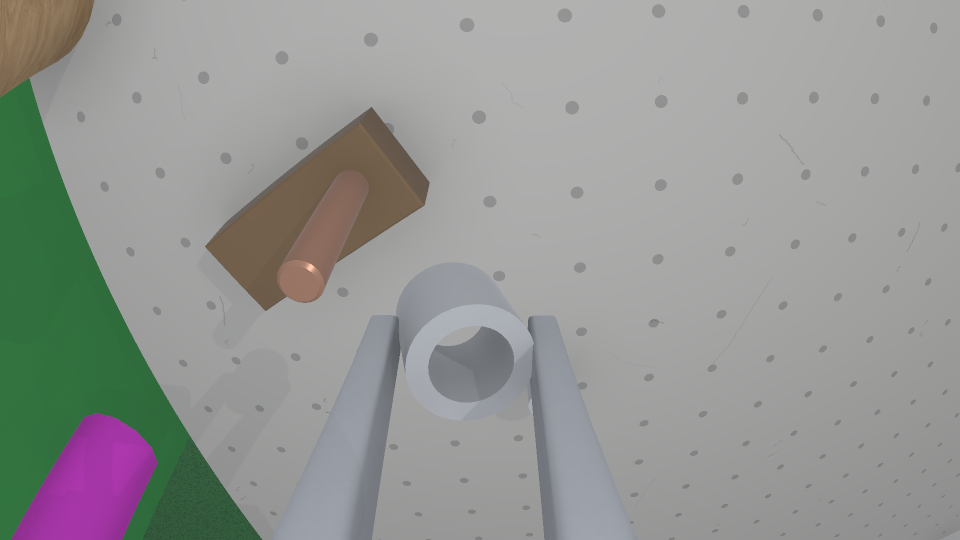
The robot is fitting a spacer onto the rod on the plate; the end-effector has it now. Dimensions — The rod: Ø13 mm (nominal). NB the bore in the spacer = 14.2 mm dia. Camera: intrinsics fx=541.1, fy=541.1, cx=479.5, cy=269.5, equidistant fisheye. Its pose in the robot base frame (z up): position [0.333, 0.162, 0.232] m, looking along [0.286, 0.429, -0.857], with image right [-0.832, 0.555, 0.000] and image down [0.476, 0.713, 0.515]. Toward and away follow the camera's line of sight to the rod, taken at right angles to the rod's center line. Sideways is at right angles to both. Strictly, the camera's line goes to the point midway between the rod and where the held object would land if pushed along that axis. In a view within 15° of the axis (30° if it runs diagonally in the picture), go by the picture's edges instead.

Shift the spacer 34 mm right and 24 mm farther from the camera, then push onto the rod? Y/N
No. That move goes the wrong way. Tilt the spacer's rear end 7° left and 15° farther from the camera, pivoting on its leading end. Move the spacer 34 mm left and 24 mm farther from the camera. Then guide it straight on.
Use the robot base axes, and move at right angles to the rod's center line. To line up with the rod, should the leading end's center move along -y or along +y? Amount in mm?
14 mm -y
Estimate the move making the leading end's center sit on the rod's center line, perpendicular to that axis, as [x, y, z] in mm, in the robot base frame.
[38.8, -14.3, 0.0]
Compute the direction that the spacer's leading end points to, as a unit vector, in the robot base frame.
[0.29, 0.05, -0.96]
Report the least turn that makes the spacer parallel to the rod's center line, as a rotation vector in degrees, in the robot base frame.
[-3, 17, 0]
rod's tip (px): (299, 284)
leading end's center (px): (450, 313)
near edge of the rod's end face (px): (302, 267)
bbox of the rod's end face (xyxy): [279, 266, 318, 301]
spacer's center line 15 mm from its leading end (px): (464, 348)
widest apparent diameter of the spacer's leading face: 109 px
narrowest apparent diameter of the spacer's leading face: 98 px
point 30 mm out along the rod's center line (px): (261, 360)
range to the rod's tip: 14.0 cm
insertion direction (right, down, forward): [0.00, -0.52, 0.86]
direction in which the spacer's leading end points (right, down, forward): [-0.21, -0.32, 0.92]
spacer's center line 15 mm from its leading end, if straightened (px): (446, 364)
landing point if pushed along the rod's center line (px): (455, 250)
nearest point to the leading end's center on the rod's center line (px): (268, 347)
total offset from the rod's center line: 41 mm
